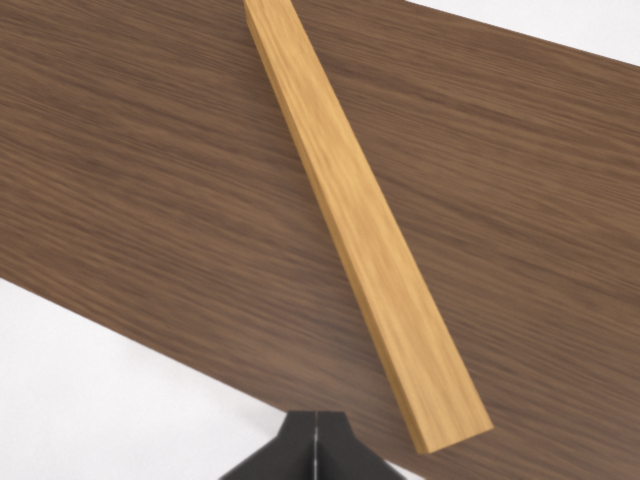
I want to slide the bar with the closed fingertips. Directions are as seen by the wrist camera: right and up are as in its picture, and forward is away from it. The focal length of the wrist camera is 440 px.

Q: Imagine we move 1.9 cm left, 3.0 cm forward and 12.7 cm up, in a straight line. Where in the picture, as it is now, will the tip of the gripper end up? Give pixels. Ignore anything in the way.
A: (267, 77)

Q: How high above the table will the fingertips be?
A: 3.8 cm

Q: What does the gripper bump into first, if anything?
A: Nothing
